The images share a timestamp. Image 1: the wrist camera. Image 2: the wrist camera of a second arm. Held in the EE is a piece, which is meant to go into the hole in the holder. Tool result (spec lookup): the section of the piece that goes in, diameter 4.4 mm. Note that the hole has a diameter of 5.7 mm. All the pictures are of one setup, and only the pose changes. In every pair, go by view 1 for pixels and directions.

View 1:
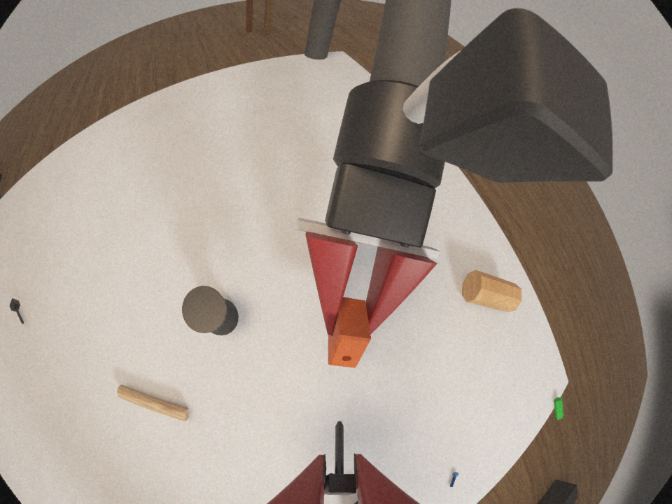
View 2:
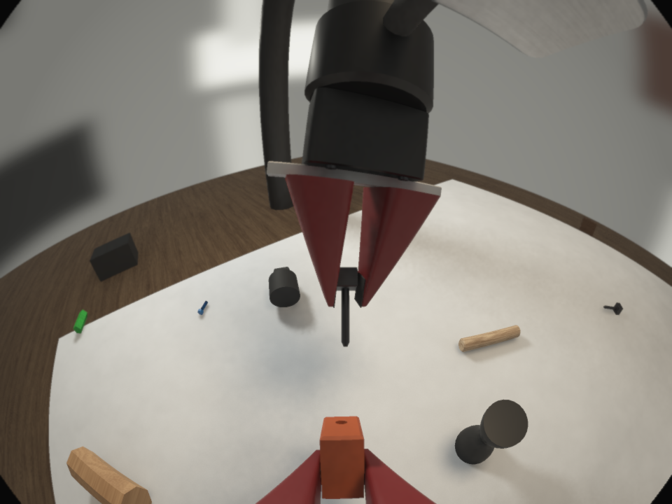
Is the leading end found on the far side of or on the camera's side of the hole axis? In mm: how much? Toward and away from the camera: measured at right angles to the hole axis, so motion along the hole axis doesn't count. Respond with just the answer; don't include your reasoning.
Far side, 8.0 mm
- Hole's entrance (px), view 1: (346, 358)
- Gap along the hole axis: 38.2 mm

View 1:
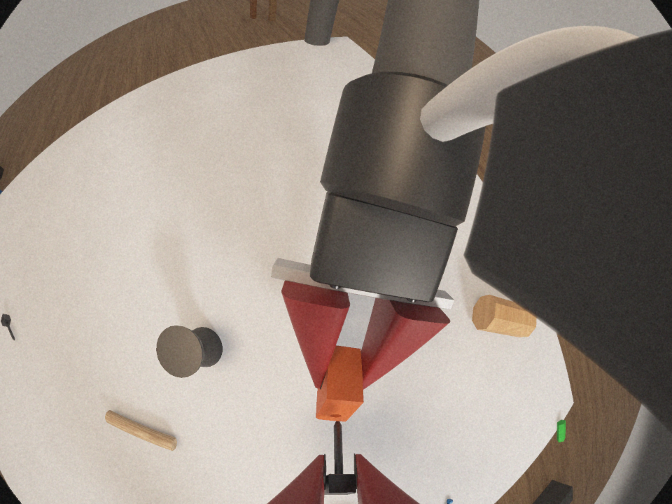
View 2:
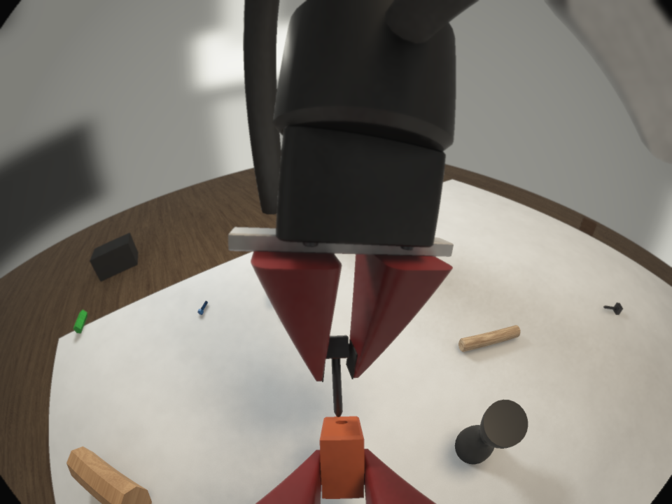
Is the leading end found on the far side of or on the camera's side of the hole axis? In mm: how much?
Far side, 1.5 mm
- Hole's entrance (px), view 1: (335, 416)
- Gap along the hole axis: 2.8 mm

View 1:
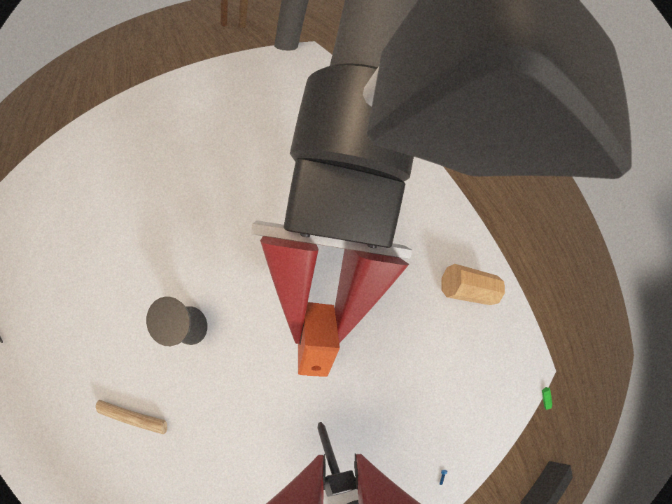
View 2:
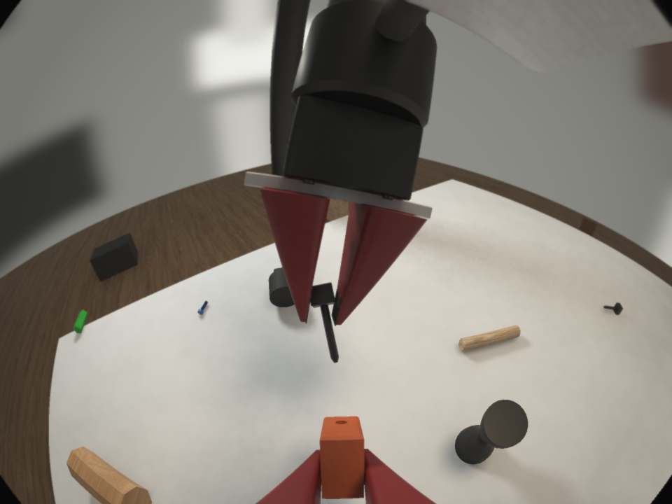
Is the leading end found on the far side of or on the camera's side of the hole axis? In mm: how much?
Far side, 10.2 mm
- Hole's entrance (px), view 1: (316, 368)
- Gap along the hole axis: 30.0 mm

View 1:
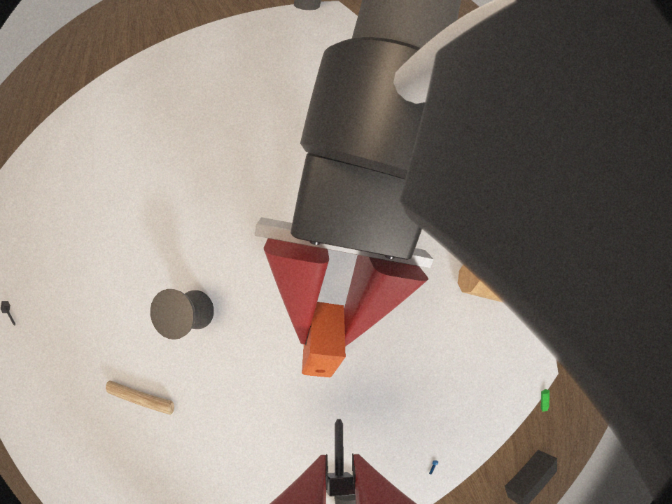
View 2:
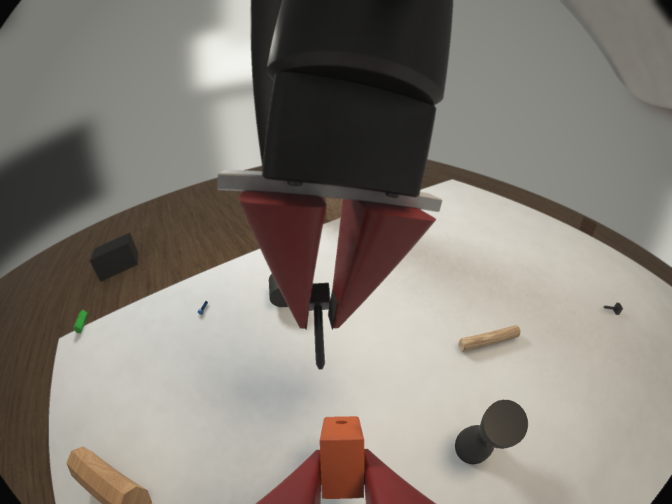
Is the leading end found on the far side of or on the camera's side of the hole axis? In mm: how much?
Camera's side, 2.8 mm
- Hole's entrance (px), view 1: (320, 371)
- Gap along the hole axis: 28.5 mm

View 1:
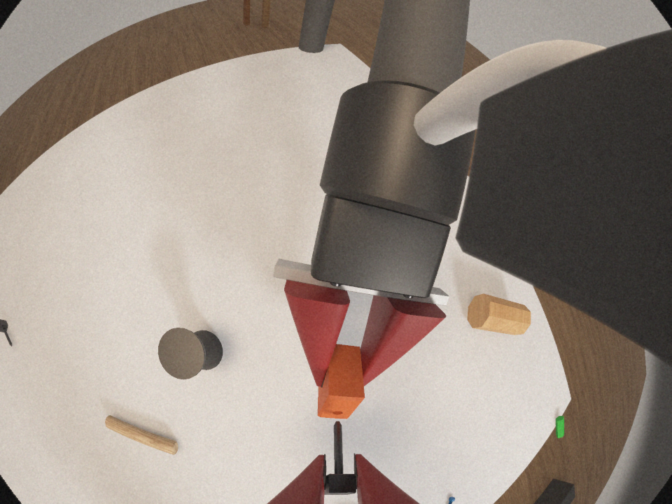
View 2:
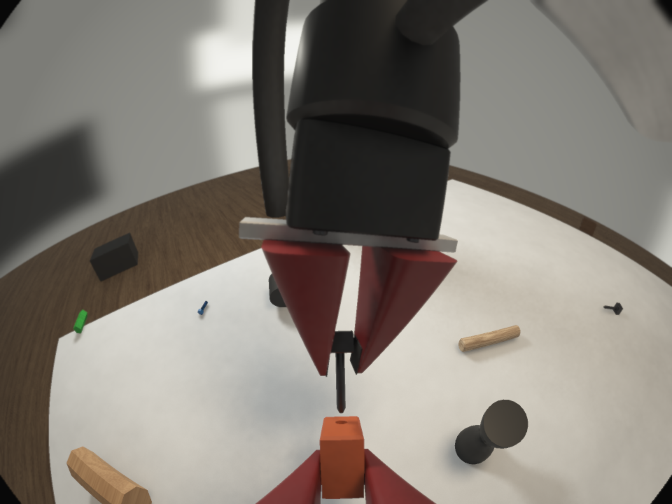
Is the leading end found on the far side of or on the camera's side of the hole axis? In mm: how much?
0.0 mm
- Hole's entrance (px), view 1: (337, 413)
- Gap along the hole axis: 5.2 mm

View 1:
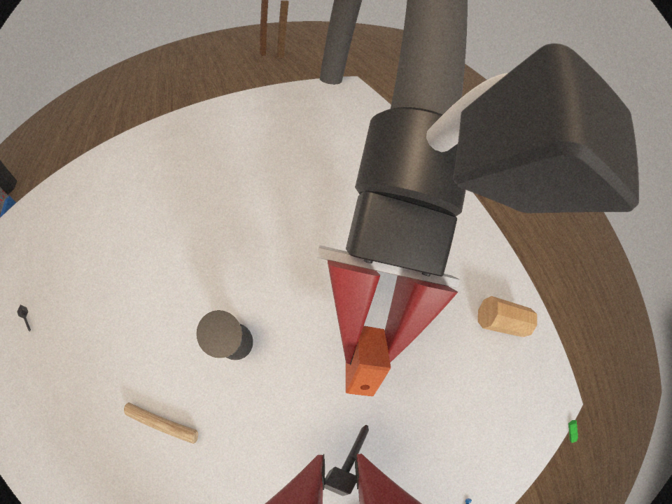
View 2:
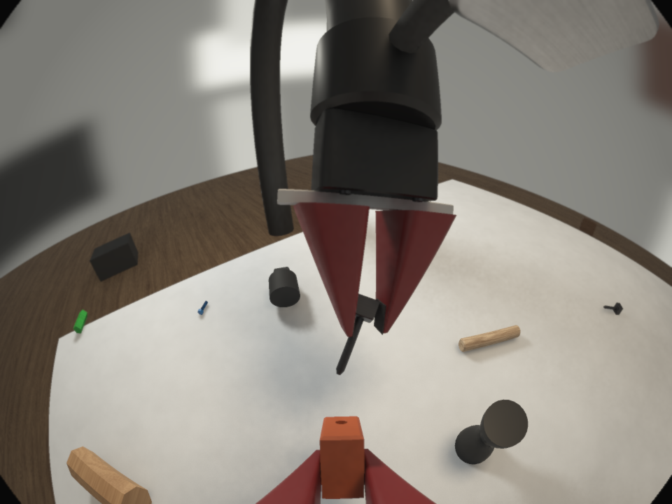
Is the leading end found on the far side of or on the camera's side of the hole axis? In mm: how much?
Far side, 3.8 mm
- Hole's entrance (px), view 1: (364, 387)
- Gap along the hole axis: 24.5 mm
